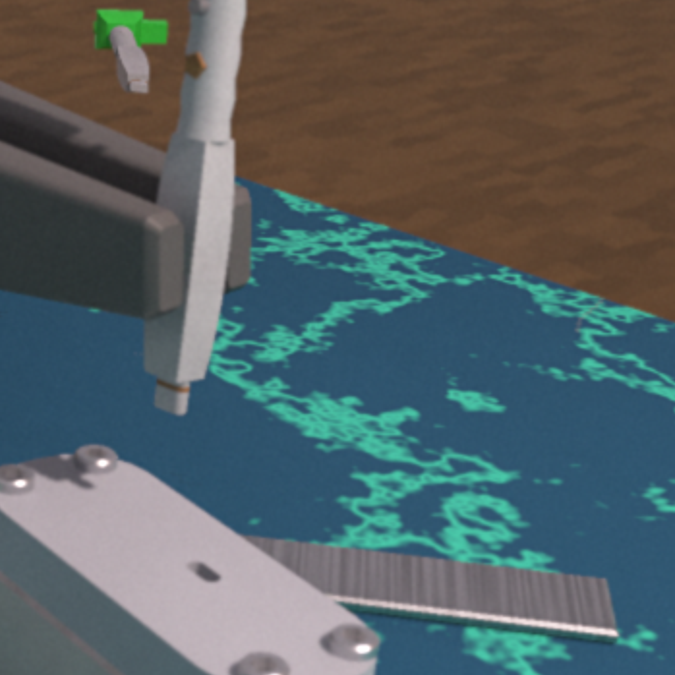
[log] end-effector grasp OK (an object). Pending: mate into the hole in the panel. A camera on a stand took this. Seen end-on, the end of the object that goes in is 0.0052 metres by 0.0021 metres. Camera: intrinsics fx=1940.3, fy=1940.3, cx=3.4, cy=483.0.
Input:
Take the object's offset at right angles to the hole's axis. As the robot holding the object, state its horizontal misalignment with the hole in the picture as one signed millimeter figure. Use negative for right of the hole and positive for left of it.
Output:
+6.5 mm
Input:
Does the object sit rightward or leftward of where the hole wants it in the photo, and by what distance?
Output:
Leftward, 6.5 mm
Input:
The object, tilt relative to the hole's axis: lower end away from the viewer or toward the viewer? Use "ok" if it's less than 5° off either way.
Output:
Toward
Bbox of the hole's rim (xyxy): [186, 561, 220, 582]
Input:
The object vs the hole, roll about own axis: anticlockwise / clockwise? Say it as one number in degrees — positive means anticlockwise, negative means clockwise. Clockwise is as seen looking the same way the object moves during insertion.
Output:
+8.5
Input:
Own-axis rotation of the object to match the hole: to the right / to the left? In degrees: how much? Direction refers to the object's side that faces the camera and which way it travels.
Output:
8.5° left
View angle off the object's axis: 73.1°
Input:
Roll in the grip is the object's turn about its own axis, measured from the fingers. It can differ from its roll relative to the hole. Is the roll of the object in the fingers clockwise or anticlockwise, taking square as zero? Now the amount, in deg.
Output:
0.3° anticlockwise
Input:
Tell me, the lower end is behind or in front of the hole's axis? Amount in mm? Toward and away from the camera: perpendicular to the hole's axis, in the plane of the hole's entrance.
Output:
14.4 mm behind
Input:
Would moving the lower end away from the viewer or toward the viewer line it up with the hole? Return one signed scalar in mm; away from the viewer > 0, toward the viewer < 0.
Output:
-14.4
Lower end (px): (169, 409)
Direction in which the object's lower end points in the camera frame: [-0.09, 0.94, 0.34]
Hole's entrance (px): (203, 571)
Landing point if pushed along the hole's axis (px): (160, 516)
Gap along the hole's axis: 16.4 mm
